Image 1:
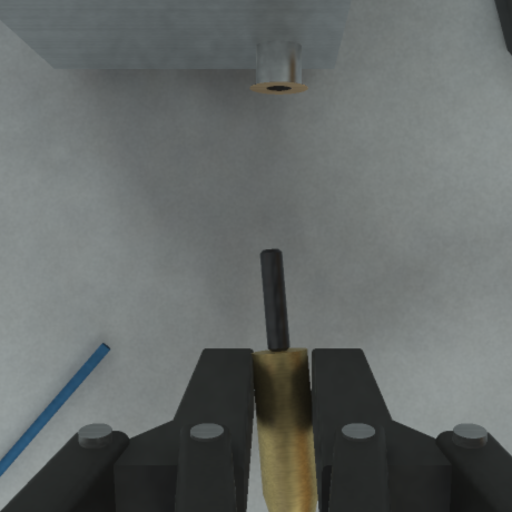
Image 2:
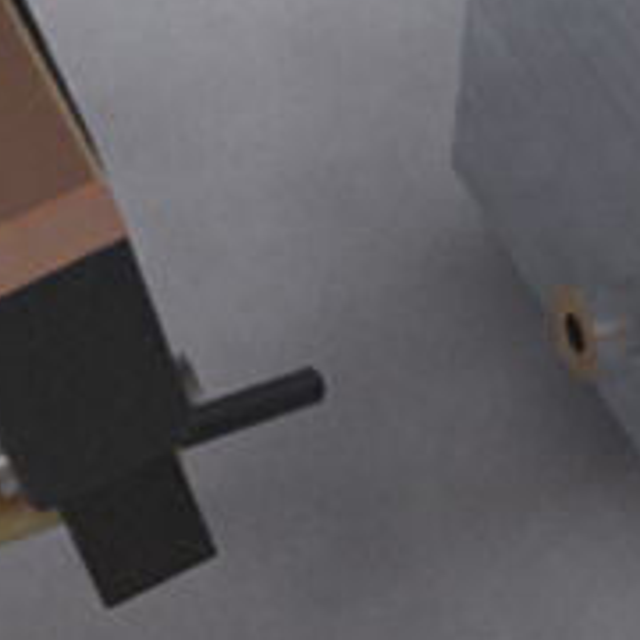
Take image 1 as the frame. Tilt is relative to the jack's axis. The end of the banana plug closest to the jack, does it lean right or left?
It leans left.
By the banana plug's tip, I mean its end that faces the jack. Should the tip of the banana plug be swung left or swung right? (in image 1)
It should be swung right.
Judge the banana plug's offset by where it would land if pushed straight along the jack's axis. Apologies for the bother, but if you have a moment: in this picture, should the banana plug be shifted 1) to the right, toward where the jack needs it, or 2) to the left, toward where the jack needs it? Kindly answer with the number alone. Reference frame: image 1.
1
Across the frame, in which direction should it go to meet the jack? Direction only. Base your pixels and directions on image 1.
right
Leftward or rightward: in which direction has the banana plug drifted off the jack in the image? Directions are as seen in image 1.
Leftward
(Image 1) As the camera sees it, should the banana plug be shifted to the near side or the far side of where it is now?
the far side
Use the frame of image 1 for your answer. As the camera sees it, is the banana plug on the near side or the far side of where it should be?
the near side
